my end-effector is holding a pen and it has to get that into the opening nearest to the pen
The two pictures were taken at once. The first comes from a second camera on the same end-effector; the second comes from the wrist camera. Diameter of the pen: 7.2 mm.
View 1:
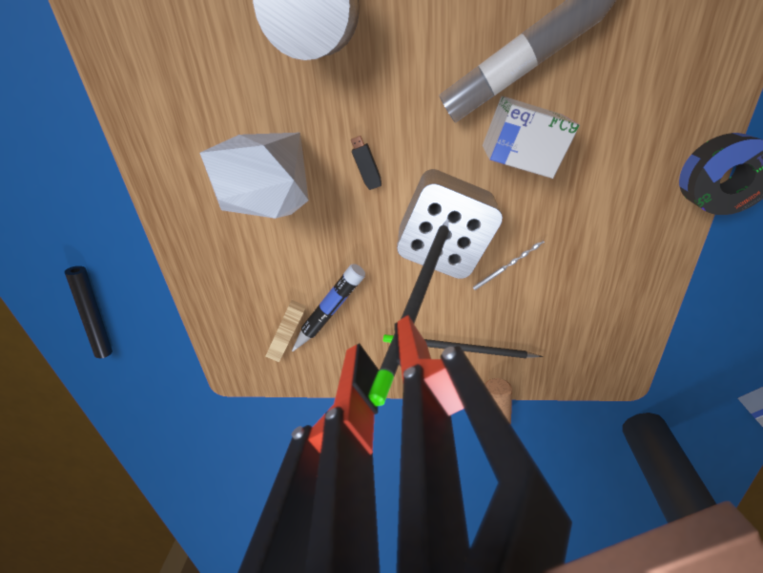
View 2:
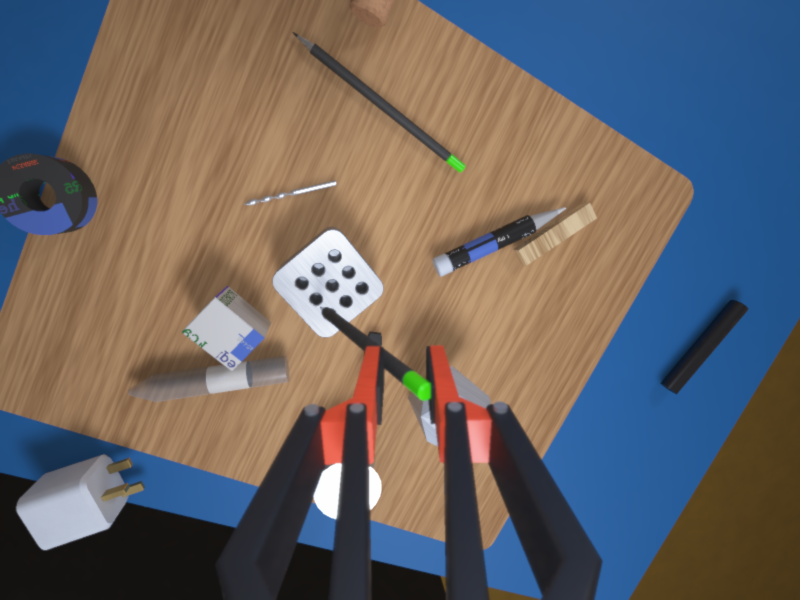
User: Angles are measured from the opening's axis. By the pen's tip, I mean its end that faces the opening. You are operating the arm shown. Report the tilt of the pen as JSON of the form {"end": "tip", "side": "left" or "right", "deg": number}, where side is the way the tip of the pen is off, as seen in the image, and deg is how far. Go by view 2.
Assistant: {"end": "tip", "side": "left", "deg": 16}

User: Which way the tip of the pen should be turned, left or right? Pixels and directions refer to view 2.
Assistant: It should be turned to the right.

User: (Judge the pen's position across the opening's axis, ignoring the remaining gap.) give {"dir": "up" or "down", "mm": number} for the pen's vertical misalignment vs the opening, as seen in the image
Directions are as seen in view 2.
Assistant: {"dir": "down", "mm": 4.1}

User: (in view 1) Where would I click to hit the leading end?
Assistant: (448, 217)

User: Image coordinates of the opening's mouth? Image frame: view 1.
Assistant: (454, 217)

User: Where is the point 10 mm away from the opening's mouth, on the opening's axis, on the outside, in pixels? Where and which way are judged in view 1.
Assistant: (455, 223)

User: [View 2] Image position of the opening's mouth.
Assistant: (316, 299)

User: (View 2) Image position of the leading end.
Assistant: (320, 307)

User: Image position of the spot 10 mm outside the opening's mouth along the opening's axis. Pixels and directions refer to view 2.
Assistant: (315, 302)

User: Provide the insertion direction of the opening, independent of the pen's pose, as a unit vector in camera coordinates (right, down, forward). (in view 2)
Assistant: [-0.17, -0.23, 0.96]

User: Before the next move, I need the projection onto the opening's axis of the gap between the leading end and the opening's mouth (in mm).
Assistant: 6.3

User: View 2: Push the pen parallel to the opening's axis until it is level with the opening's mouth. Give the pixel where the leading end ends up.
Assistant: (320, 304)

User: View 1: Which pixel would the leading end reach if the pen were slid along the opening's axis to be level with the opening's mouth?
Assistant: (448, 214)

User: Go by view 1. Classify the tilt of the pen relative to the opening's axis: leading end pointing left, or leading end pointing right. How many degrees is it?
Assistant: 15 degrees right

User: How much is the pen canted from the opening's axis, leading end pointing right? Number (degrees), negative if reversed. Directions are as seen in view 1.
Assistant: +15
